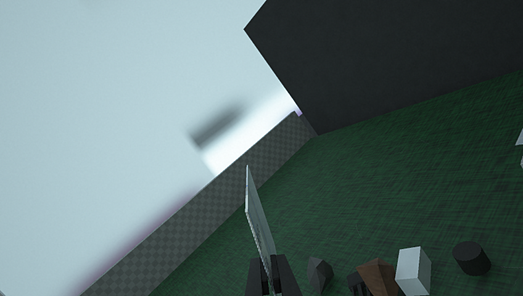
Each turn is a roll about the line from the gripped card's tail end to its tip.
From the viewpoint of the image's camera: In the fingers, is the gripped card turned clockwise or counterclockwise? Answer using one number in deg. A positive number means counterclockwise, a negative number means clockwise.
11
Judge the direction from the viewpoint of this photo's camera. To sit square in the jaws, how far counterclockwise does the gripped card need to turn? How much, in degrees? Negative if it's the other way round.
-11
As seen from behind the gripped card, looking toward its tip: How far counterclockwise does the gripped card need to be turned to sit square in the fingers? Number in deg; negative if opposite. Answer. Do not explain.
-11
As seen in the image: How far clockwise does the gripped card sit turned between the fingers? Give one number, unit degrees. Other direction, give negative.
-11
